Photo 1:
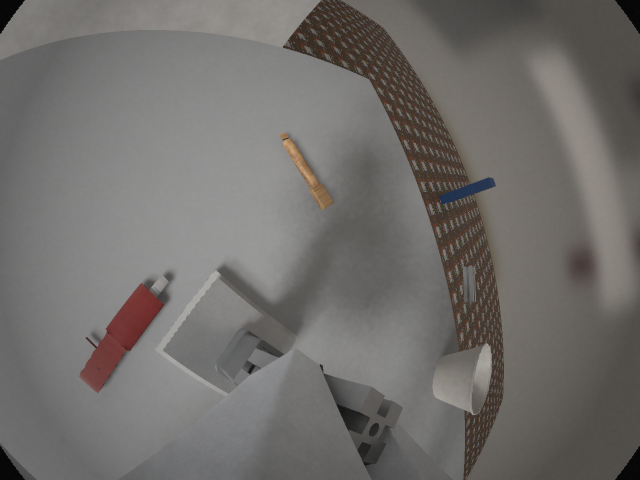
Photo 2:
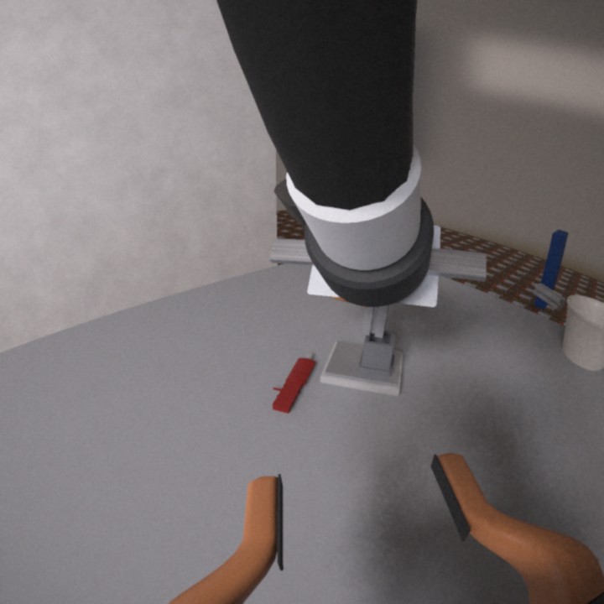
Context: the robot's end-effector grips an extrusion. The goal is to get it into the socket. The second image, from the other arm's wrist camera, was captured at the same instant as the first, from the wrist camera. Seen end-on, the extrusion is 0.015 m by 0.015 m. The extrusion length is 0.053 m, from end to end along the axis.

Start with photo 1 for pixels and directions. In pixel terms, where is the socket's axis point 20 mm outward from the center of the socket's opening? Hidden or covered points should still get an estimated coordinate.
[293, 388]
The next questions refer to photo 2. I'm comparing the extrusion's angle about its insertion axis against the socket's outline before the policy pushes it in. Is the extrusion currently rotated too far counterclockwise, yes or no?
No.
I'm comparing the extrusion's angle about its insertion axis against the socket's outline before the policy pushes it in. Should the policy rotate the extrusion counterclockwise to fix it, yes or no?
Yes.
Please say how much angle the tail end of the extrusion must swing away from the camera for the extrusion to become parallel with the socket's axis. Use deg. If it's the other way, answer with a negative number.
-1
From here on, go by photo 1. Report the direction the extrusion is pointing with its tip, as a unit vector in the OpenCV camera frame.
[-0.62, 0.22, 0.75]
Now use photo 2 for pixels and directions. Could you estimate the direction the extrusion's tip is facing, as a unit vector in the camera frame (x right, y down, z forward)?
[-0.04, 0.89, 0.46]
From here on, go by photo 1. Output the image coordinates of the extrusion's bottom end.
[259, 374]
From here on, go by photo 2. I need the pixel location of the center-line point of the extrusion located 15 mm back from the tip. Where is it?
[376, 312]
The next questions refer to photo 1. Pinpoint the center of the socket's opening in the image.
[268, 373]
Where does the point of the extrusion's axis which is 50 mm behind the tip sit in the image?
[361, 425]
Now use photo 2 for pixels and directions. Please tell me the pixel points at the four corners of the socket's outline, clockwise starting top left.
[371, 330], [391, 333], [390, 343], [369, 340]
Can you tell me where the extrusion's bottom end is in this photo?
[373, 331]
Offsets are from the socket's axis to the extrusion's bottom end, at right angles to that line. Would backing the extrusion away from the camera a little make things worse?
No
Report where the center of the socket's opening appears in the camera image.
[380, 336]
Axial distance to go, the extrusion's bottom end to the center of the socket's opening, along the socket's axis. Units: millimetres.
4.9 mm
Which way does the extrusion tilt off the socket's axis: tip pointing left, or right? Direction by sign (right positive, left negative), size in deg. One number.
-2
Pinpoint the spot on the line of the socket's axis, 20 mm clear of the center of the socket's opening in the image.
[384, 312]
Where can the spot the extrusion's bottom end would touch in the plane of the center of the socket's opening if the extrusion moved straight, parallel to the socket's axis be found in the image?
[372, 336]
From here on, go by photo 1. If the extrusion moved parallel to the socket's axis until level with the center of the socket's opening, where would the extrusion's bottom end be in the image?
[254, 371]
